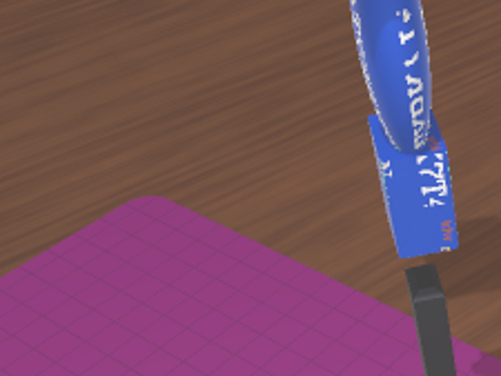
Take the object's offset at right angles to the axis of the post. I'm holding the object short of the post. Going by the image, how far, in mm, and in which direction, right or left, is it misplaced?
1.3 mm, right
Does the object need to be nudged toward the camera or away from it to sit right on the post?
Away from it
